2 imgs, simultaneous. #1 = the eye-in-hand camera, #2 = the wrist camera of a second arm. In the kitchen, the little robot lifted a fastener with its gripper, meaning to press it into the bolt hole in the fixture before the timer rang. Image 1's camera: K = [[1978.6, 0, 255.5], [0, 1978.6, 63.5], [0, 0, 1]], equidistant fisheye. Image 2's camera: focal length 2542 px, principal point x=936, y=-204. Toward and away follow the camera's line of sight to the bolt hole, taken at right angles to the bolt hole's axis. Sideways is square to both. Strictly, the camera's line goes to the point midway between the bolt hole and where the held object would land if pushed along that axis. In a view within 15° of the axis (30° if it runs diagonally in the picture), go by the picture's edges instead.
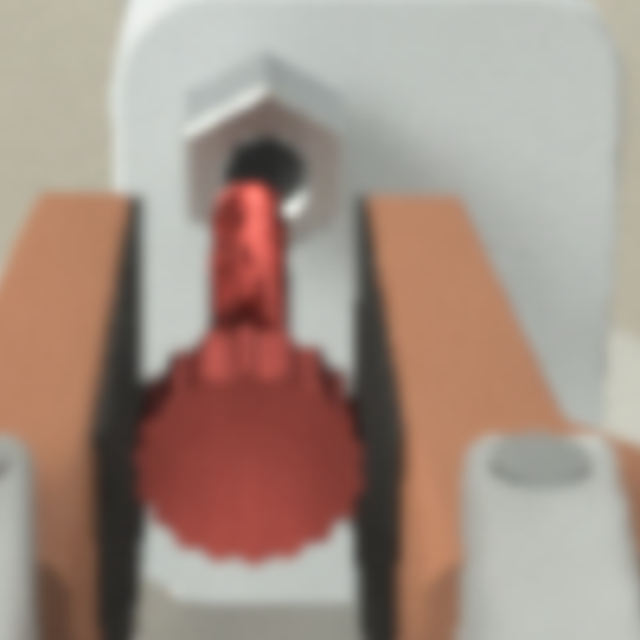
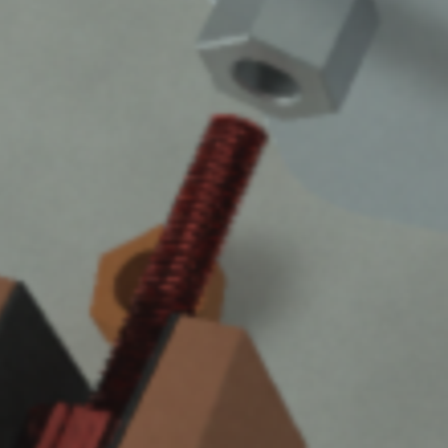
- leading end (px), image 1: x=249, y=217
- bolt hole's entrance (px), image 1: x=265, y=177
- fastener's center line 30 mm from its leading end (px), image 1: x=249, y=419
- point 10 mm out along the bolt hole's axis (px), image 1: x=266, y=220
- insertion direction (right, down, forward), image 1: [0.00, -0.27, 0.96]
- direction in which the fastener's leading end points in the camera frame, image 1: [0.00, -0.36, 0.93]
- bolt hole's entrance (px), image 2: x=265, y=81
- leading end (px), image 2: x=240, y=127
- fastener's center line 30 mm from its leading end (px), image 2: x=112, y=428
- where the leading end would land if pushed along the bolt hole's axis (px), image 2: x=258, y=89
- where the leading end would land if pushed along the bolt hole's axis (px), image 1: x=249, y=198
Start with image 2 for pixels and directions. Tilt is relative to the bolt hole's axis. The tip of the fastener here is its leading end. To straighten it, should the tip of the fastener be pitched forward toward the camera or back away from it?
The tip should be pitched back away from the camera.
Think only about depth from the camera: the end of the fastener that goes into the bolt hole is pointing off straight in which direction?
Toward the camera
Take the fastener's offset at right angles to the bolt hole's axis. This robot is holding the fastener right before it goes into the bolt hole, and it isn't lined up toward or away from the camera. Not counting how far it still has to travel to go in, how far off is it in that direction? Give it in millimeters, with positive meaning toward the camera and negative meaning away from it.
-2.2 mm
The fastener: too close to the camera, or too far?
Too far
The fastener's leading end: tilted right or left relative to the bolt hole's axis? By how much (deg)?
left, 3°
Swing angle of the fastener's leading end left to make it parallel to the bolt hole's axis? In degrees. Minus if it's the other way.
-3
